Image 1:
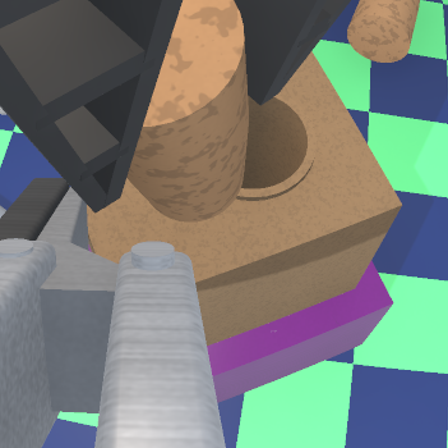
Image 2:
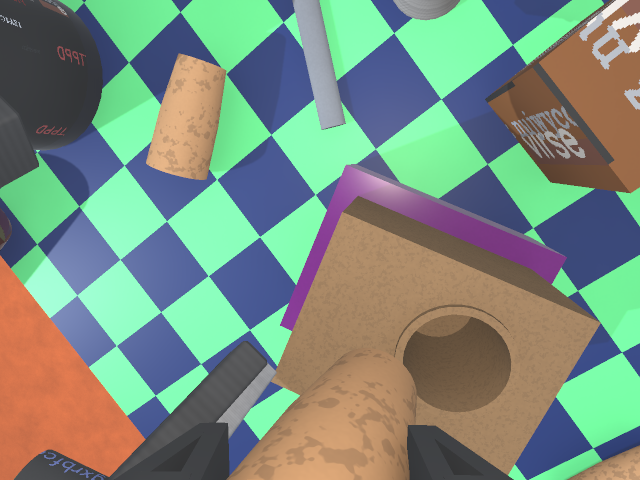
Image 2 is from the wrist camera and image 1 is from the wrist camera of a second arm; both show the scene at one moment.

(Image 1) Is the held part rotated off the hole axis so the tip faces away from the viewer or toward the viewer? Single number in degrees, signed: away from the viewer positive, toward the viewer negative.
8

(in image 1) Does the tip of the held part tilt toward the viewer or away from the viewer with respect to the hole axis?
Away

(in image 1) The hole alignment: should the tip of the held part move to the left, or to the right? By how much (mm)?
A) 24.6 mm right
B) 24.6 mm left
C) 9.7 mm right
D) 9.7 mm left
C

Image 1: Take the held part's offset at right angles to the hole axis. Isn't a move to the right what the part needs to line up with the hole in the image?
Yes

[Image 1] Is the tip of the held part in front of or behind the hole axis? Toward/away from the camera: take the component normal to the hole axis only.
In front

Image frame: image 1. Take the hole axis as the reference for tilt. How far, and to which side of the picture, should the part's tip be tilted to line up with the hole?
7° to the left

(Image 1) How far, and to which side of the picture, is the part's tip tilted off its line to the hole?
7° to the right
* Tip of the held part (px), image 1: [192, 173]
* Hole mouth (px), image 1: [250, 138]
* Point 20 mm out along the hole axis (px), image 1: [259, 71]
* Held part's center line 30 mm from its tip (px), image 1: [162, 83]
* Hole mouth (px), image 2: [455, 364]
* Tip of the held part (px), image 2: [371, 389]
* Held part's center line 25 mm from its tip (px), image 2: [330, 478]
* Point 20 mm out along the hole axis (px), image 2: [473, 421]
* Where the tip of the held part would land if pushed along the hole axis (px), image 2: [373, 367]
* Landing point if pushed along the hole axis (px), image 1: [192, 199]
